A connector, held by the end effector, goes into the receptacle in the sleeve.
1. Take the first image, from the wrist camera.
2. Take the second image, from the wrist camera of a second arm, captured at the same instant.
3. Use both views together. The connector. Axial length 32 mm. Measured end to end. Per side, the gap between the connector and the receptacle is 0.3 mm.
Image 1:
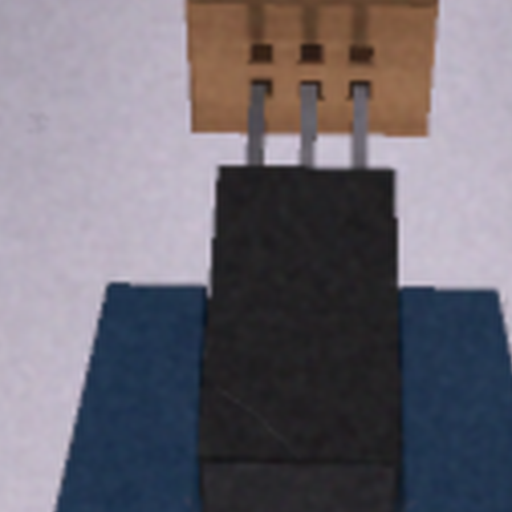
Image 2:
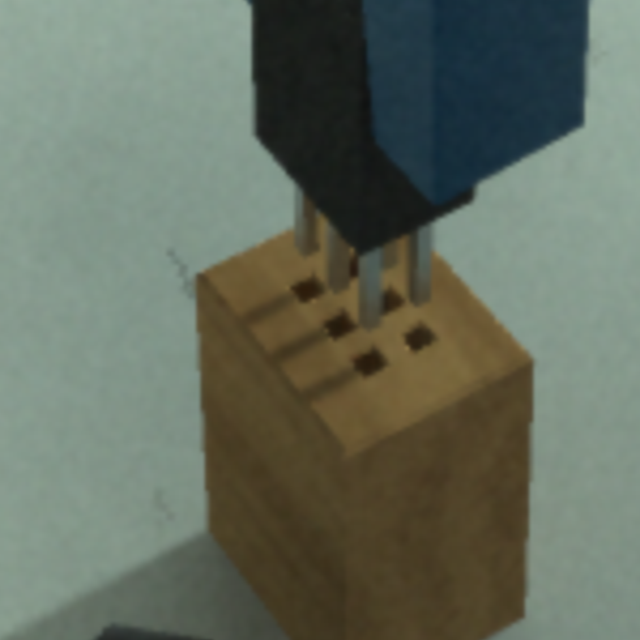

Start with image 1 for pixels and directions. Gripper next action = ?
It's lined up and straight, so guide it straight in.

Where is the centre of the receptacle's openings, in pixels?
(310, 72)

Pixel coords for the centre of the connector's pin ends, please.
(309, 107)

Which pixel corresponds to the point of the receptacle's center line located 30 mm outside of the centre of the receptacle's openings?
(306, 426)

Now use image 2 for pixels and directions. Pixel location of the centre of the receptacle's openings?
(361, 312)

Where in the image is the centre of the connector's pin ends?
(362, 274)

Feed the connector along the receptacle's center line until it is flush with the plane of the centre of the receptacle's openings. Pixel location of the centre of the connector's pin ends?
(362, 313)

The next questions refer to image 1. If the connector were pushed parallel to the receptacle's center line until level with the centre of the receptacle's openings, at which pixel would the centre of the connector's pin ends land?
(309, 72)
